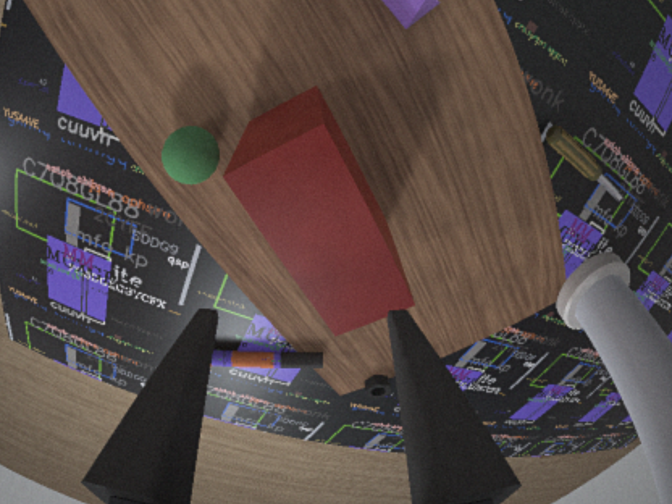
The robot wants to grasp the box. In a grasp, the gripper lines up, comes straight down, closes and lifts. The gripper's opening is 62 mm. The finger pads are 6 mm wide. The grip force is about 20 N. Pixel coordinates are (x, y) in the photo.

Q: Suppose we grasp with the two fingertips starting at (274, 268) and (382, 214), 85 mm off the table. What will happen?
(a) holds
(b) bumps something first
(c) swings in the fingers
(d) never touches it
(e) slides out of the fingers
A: a
